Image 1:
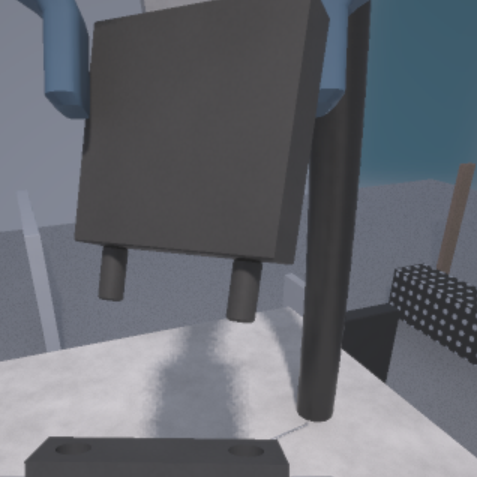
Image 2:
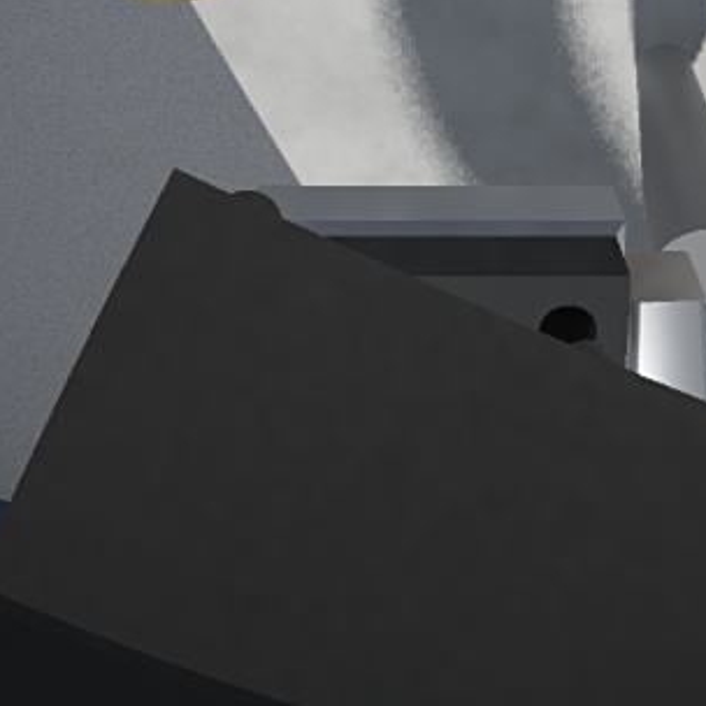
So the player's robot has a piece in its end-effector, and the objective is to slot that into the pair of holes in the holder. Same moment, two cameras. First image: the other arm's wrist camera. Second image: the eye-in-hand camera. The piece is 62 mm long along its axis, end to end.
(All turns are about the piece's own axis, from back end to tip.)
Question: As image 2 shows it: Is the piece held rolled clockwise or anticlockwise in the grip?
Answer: clockwise
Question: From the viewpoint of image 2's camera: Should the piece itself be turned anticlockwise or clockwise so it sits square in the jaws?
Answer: anticlockwise
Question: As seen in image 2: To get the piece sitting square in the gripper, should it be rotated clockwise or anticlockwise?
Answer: anticlockwise
